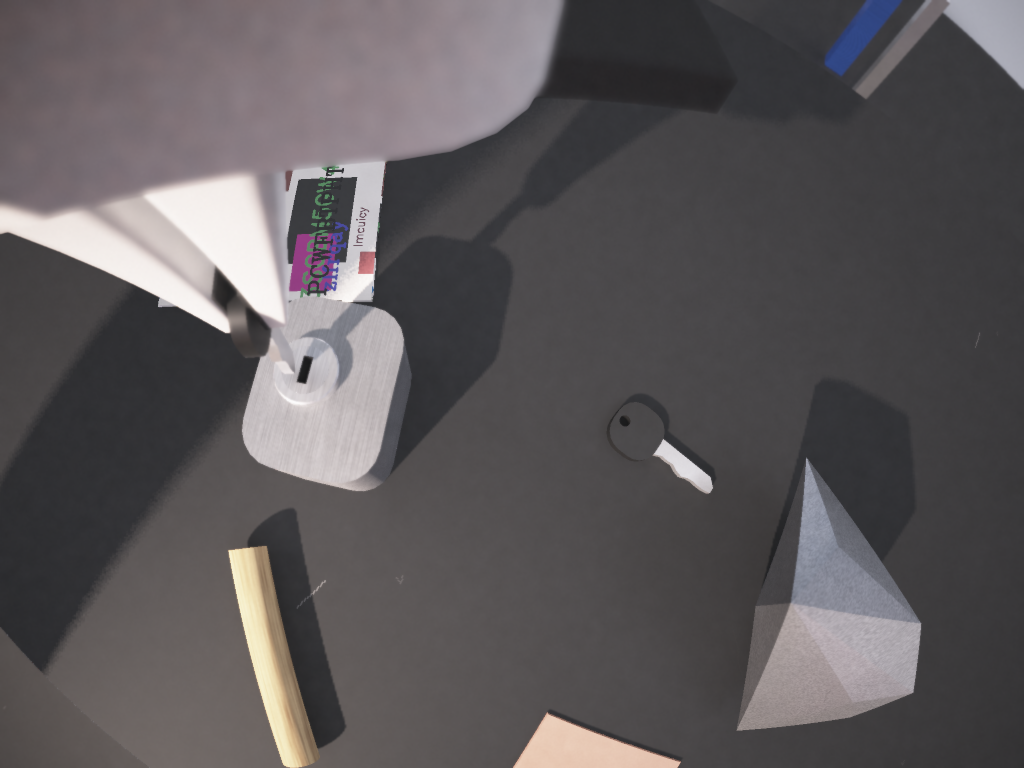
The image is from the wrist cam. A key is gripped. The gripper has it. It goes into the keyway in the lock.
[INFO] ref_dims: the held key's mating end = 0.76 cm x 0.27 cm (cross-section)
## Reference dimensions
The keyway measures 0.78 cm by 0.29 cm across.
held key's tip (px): (290,369)
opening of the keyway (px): (305,369)
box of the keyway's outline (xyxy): [296, 355, 313, 384]
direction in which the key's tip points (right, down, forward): [-0.16, 0.33, 0.93]
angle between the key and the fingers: 5°
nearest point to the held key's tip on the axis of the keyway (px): (300,364)
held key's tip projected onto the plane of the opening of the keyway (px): (294,374)
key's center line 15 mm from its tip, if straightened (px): (272,351)

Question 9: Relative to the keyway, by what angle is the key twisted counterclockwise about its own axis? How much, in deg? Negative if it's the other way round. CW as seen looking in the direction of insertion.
+16

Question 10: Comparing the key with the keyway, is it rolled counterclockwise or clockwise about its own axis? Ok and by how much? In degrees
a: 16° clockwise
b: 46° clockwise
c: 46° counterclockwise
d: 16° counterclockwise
d

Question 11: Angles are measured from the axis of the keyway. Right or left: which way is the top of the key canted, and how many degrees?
Right, 2 degrees

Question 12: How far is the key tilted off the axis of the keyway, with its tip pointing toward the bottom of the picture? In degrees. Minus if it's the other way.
+4

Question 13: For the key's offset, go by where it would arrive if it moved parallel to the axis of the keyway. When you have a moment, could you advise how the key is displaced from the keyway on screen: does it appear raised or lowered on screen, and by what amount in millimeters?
Lowered, 1.3 mm

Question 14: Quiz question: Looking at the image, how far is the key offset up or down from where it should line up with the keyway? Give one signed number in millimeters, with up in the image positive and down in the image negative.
-1.3 mm
